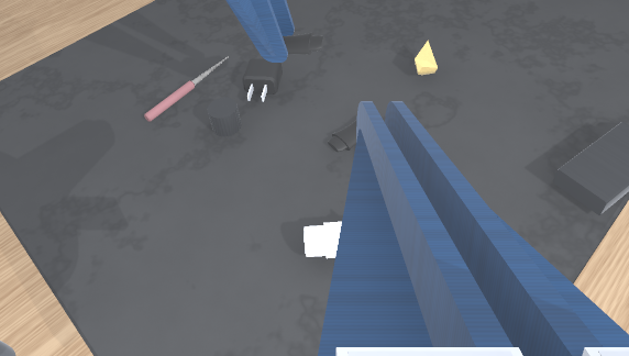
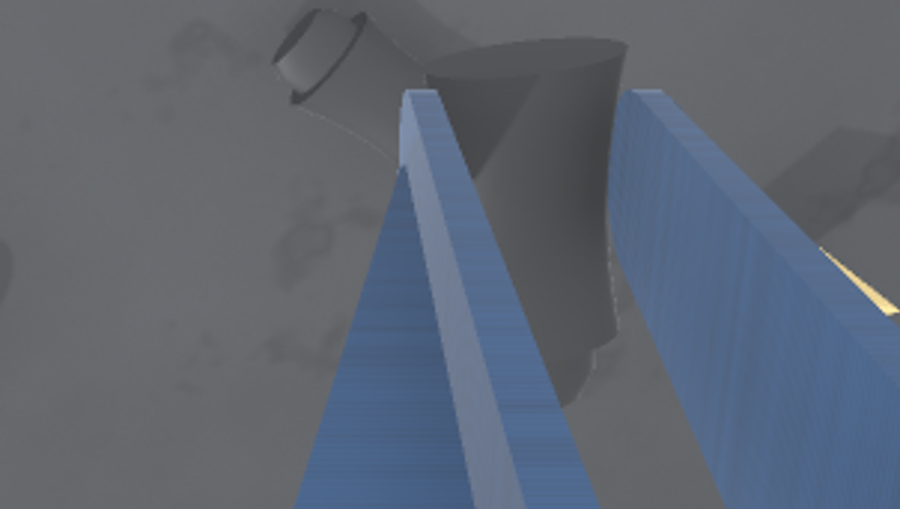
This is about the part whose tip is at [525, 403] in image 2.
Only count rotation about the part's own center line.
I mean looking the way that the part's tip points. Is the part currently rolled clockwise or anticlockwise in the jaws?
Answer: anticlockwise

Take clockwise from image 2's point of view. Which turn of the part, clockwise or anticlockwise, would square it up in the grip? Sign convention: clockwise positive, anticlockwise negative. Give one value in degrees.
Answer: 13

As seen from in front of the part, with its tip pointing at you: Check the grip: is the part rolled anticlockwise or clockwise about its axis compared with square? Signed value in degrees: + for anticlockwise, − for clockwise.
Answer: -13

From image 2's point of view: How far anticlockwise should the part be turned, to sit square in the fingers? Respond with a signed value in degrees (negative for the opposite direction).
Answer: -13
